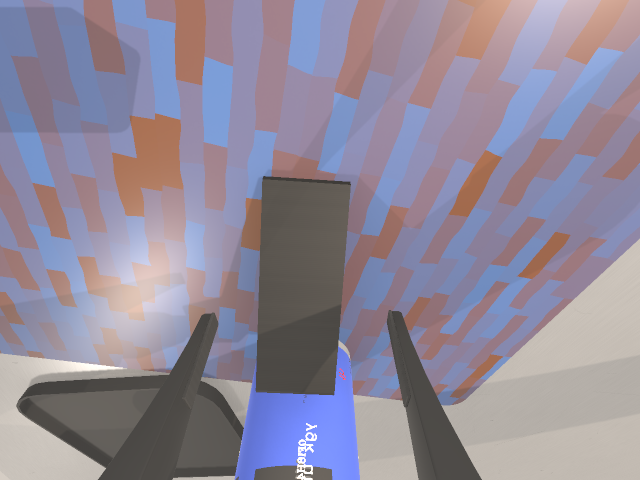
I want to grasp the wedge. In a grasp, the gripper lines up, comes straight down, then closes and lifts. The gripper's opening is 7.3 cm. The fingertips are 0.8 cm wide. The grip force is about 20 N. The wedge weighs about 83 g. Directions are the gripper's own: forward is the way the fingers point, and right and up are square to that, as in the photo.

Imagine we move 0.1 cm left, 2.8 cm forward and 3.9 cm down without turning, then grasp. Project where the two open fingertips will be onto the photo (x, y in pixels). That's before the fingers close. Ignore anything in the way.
(244, 321) and (371, 319)

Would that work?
Yes
